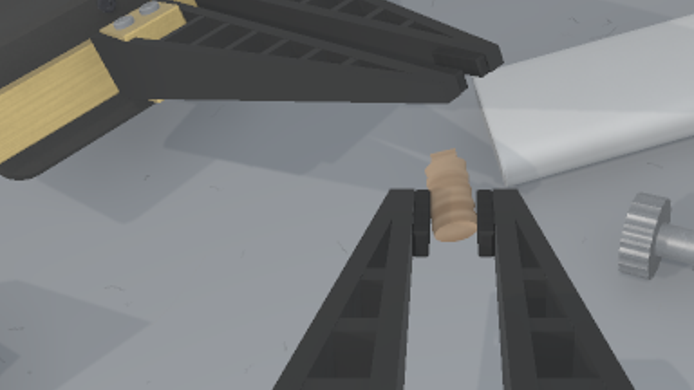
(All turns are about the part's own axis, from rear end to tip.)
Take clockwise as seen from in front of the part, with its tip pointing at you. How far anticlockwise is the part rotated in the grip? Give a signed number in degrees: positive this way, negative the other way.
-13
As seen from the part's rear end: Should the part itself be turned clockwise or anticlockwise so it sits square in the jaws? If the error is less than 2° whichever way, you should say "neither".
Clockwise
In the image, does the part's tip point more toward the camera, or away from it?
Away
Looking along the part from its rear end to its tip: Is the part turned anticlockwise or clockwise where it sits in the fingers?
Anticlockwise
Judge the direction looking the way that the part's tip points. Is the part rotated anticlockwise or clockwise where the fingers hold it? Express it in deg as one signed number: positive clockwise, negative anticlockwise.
-13
